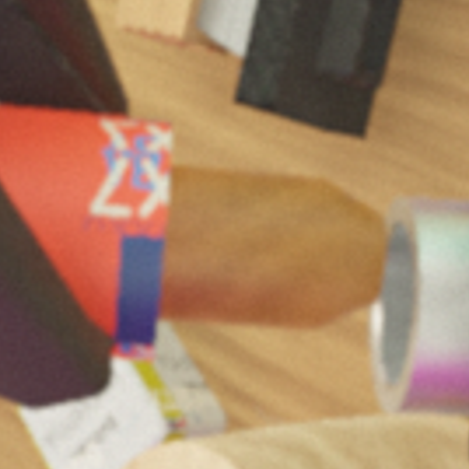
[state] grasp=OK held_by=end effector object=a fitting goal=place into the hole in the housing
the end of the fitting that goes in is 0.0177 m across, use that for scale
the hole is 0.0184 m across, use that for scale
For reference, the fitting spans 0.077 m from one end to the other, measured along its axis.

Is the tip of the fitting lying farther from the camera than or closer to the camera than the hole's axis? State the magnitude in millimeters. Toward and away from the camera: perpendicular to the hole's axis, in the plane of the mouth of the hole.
Farther, 2.4 mm
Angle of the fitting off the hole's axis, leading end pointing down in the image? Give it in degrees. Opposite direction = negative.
1
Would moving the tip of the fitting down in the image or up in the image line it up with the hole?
Down
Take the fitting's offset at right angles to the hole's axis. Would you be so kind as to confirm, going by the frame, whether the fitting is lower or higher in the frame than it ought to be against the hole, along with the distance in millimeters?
Higher, 5.2 mm
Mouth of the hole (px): (392, 305)
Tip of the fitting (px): (376, 259)
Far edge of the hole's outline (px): (375, 302)
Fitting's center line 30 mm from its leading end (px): (113, 238)
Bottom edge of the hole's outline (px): (388, 385)
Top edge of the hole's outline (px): (397, 225)
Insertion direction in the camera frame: [0.98, 0.05, 0.18]
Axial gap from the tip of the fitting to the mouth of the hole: 1.7 mm
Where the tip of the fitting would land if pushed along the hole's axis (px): (390, 260)
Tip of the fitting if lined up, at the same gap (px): (378, 304)
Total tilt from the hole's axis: 1°
